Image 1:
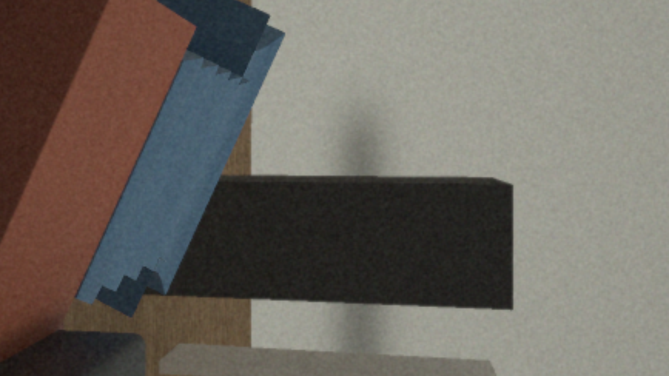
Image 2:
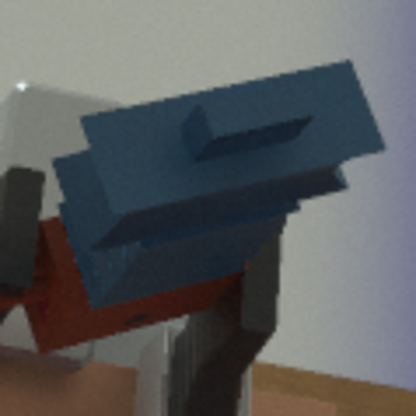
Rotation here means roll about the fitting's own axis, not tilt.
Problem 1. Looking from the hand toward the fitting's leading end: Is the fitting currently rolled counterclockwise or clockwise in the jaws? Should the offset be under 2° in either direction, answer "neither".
Clockwise
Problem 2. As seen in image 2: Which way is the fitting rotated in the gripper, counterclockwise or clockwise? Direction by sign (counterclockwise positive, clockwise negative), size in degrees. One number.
25
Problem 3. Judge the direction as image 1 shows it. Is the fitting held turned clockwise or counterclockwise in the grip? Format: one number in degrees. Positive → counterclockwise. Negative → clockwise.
-25
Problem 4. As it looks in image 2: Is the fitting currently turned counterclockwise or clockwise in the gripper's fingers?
Counterclockwise
